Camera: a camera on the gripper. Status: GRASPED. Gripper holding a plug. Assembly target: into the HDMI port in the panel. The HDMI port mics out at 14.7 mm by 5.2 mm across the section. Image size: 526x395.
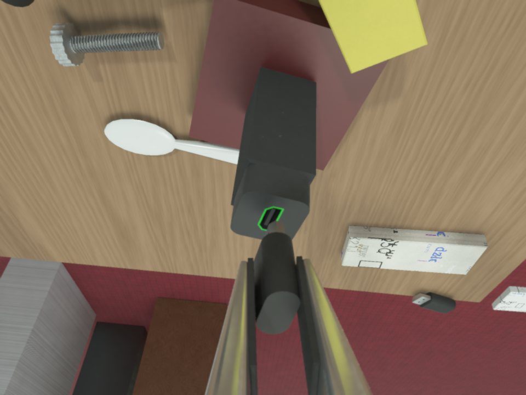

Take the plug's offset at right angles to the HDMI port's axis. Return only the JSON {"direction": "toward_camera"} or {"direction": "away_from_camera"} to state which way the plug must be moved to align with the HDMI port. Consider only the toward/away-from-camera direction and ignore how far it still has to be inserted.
{"direction": "away_from_camera"}

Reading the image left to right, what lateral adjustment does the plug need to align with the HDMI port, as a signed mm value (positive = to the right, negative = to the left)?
-1.1 mm

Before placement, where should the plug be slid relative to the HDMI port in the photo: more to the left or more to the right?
It should be slid more to the left.

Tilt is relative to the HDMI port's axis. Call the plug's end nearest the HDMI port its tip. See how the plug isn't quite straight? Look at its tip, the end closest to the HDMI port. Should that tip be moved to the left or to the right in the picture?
Right

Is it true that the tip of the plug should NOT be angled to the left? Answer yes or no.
yes

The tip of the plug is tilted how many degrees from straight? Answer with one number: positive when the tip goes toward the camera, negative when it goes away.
-18°

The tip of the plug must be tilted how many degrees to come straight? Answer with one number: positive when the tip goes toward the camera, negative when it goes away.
+18°

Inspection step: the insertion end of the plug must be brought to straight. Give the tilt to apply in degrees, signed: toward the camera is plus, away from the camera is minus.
18°
